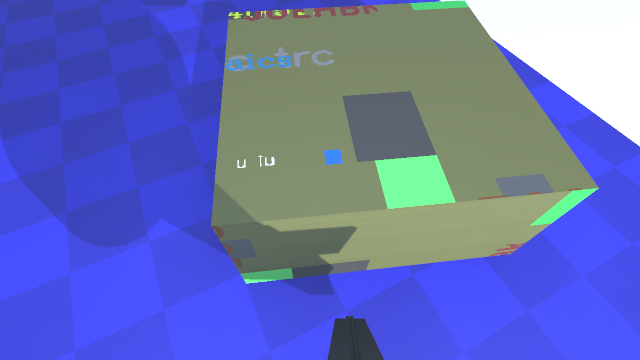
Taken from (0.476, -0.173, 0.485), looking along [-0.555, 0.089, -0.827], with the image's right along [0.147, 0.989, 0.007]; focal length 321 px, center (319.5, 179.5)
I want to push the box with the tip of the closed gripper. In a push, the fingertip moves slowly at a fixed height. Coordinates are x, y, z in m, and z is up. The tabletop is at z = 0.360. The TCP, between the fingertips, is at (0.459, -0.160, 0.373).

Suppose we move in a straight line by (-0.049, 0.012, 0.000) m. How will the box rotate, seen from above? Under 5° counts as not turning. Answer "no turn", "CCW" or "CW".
no turn
